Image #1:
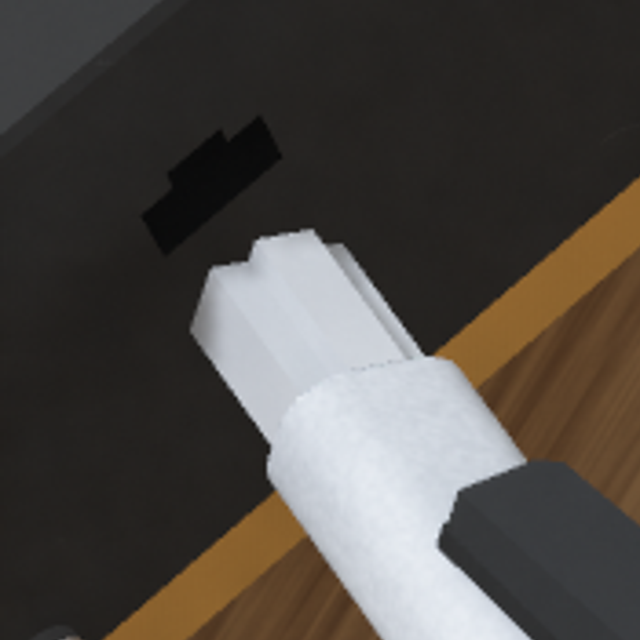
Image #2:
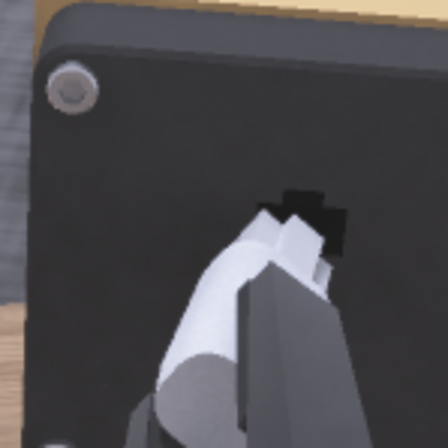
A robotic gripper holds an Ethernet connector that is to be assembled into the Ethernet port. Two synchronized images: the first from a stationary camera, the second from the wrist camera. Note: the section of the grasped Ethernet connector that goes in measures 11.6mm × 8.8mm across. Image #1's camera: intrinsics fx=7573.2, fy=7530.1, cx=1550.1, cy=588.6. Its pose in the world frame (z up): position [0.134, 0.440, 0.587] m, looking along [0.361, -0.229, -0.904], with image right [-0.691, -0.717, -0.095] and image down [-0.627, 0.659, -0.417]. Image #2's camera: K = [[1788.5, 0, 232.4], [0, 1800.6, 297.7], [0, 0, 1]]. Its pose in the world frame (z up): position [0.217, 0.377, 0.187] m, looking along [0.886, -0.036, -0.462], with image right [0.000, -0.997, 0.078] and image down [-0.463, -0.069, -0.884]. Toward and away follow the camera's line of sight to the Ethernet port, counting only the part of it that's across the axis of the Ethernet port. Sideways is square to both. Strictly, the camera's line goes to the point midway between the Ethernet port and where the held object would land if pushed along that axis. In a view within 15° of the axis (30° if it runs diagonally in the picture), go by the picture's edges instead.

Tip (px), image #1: [264, 284]
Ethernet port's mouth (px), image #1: [212, 186]
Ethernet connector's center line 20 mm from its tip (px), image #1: [393, 464]
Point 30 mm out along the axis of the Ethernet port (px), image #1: [462, 426]
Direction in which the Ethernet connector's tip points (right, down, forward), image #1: [-0.56, -0.69, 0.46]
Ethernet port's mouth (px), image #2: [300, 229]
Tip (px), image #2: [281, 255]
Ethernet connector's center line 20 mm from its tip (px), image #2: [260, 316]
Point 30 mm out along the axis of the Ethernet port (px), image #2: [308, 338]
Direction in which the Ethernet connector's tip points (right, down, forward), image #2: [0.15, -0.38, 0.91]
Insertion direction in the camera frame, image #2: [0.00, -0.46, 0.89]
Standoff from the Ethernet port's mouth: 10.1 mm
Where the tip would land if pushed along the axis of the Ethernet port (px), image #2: [279, 221]
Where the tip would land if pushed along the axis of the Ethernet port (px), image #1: [181, 204]

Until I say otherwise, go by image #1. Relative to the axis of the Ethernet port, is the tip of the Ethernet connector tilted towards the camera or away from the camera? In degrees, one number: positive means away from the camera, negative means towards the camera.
5

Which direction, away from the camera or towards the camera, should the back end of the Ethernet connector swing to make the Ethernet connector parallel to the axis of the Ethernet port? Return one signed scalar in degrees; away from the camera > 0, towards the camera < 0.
5

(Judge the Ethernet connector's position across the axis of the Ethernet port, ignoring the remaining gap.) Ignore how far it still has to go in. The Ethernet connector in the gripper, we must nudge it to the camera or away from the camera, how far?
Away from the camera, 1.4 mm.

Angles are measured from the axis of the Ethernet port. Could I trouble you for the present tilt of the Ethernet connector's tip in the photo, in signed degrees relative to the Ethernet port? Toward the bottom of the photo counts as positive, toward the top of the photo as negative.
-8°

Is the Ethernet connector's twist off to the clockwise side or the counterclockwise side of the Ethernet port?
clockwise

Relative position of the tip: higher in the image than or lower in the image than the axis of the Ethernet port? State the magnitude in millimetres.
2.6 mm lower

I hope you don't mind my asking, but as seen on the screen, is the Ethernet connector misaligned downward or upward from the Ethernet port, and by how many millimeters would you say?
Downward, 2.6 mm

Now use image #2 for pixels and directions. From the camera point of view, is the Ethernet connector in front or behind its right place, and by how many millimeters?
In front, 1.4 mm
